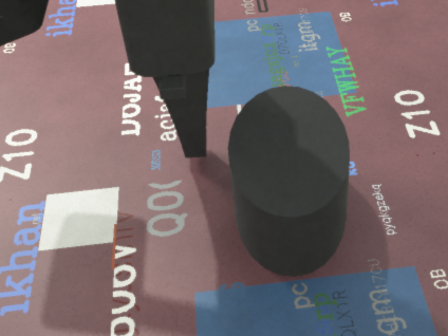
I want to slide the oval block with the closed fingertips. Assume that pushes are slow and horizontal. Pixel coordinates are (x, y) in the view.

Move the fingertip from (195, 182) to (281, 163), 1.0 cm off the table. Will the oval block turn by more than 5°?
Yes
